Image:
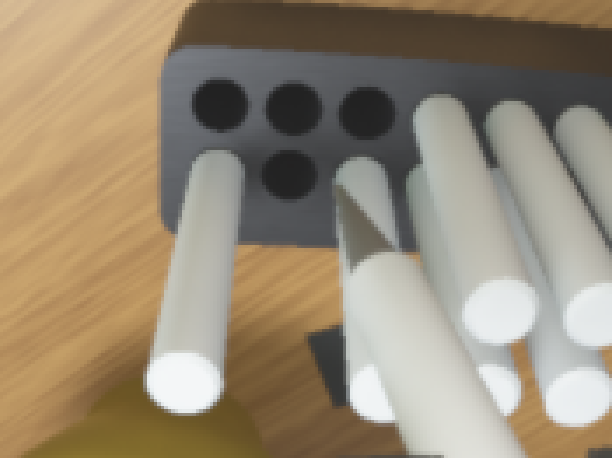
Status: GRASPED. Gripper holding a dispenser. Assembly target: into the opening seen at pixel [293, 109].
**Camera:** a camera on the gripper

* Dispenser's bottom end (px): (338, 188)
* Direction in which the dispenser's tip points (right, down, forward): [-0.19, -0.43, 0.88]
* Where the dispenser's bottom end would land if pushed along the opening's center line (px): (332, 106)
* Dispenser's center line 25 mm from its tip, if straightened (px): (344, 261)
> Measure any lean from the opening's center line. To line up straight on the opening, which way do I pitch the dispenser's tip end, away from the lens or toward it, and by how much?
Toward the lens, 3.7°
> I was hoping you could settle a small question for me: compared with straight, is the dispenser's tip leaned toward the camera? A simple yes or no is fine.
No
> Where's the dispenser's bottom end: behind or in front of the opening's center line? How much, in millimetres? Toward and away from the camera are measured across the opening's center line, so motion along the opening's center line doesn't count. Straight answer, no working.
0.4 mm in front
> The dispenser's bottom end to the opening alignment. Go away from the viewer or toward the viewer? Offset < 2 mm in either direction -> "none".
none
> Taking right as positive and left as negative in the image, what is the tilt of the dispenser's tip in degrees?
-8.4°
